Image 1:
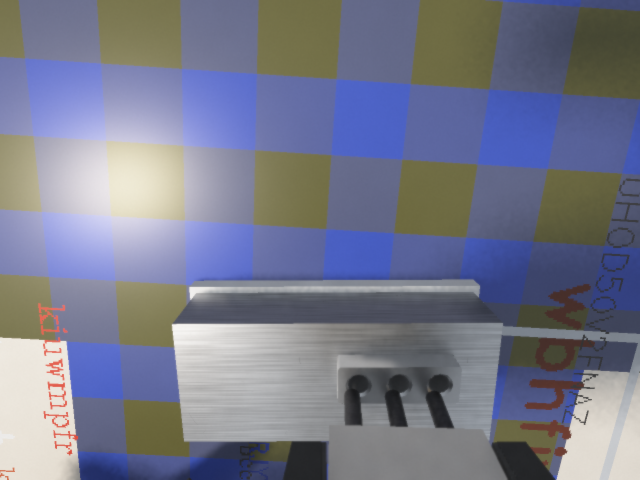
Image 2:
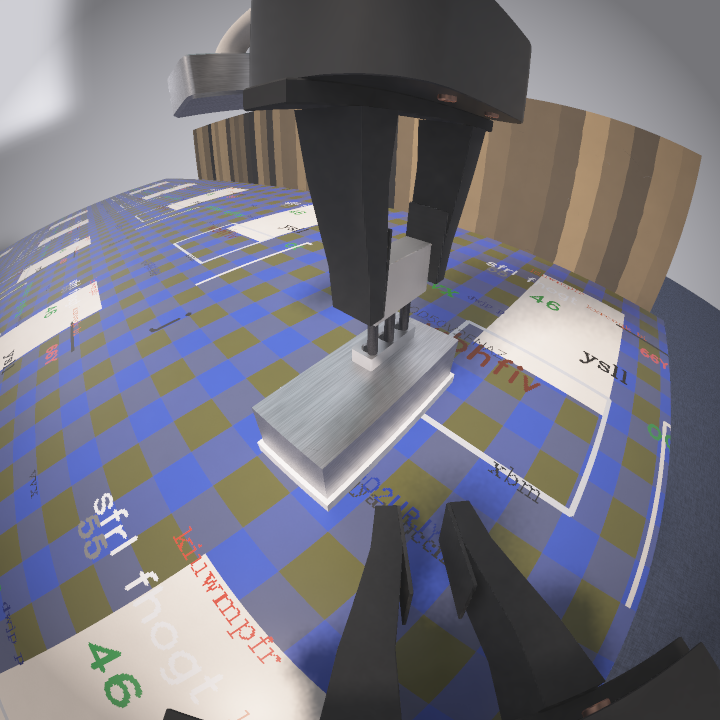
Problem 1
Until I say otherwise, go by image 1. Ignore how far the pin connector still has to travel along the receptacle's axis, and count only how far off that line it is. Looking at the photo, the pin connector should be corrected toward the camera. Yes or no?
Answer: Yes
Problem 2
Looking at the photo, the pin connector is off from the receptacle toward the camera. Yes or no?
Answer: No
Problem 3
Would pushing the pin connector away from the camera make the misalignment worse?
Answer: Yes
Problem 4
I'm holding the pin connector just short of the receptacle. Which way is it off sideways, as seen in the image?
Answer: Left.
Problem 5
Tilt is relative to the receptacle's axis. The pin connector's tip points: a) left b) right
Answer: b
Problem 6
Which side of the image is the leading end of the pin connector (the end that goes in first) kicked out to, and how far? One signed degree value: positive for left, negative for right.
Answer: -2°
